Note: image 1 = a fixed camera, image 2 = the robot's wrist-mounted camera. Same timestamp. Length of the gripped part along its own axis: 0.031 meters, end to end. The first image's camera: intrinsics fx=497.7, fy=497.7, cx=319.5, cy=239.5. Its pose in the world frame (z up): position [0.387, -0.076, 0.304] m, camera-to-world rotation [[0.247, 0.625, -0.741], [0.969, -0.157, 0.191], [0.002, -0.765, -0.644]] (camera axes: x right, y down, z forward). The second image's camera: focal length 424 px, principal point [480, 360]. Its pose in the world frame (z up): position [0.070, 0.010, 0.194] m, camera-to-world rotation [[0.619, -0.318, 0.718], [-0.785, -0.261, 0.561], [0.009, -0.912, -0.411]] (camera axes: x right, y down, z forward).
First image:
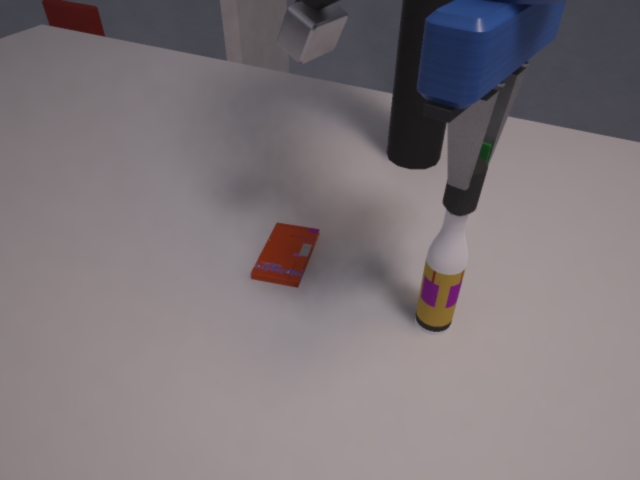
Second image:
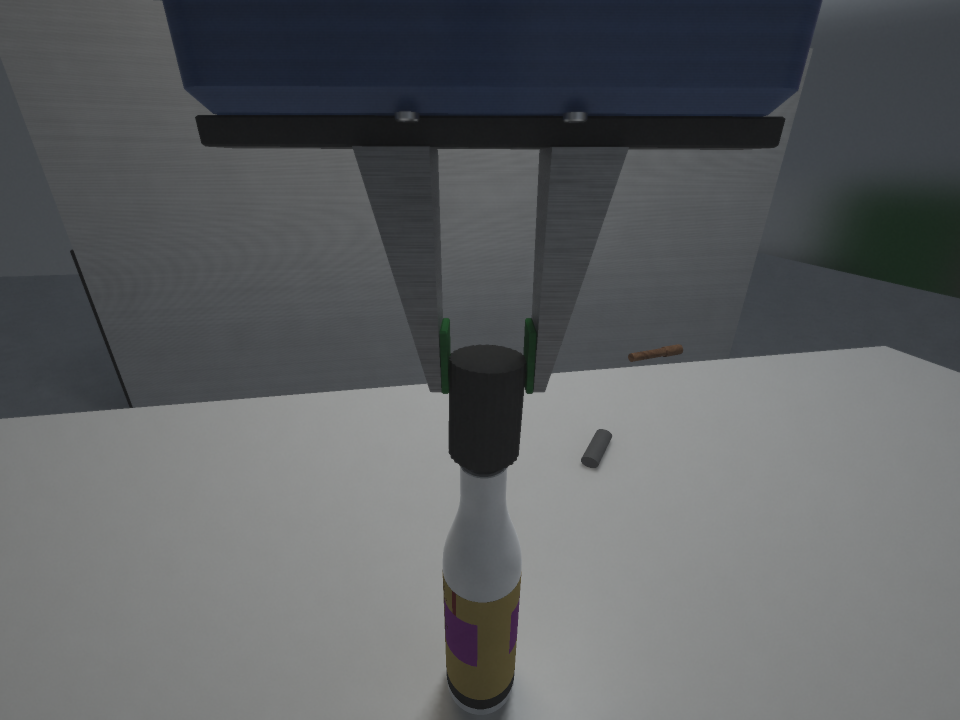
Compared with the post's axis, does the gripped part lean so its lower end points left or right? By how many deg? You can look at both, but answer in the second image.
left, 1°
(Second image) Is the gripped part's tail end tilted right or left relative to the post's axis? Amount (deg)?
right, 1°
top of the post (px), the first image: [457, 209]
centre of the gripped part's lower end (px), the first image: [459, 203]
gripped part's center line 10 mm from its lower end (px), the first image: [462, 191]
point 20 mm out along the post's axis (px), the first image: [463, 183]
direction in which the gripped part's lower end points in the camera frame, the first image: [-0.01, 0.74, 0.68]
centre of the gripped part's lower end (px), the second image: [483, 450]
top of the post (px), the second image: [483, 461]
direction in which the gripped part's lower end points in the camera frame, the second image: [-0.04, 0.92, 0.38]
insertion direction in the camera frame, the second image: [-0.01, 0.91, 0.41]
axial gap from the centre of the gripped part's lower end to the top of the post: 4.3 mm
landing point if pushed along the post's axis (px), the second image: [483, 461]
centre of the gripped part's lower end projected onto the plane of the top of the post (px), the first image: [458, 209]
